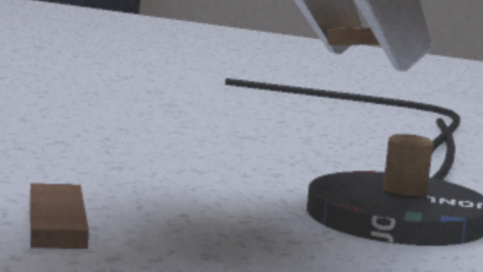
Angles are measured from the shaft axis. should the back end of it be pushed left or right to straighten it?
right

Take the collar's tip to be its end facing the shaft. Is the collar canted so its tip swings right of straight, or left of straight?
Right

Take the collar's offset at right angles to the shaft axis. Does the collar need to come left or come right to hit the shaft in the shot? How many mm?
Right, 18 mm

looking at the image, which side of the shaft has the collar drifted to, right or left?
left

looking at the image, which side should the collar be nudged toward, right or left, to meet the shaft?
right

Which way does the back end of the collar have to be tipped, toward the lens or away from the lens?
Toward the lens

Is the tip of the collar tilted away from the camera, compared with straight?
No

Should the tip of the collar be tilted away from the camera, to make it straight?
Yes
